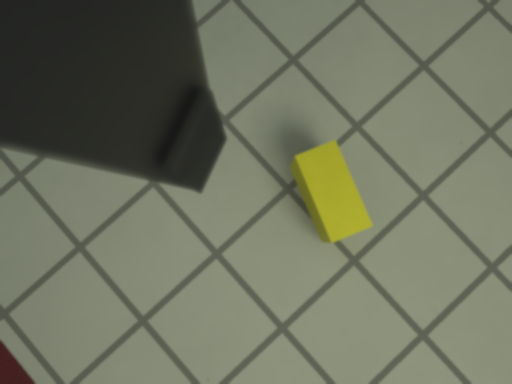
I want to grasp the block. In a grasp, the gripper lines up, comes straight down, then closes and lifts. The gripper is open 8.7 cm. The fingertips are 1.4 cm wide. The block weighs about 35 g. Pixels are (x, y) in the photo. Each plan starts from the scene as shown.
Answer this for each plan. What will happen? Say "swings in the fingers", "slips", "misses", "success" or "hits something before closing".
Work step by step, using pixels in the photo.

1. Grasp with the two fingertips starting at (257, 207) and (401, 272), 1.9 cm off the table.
Way in: clear.
The fingers overlap it by 1.4 cm from their tips.
They meet a corner or a slope.
That's too steep for friction to hold.
Answer: slips

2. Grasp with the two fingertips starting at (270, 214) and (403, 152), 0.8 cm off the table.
Way in: clear.
The fingers overlap it by 2.5 cm from their tips.
Width at the pads: 2.2 cm
Once gripped, the pads press on it head-on.
Weight: about 35 g
Center of mass: (328, 193), 0.3 cm horizontally from the middle of where it's gripped
The pads can hold that.
Answer: success
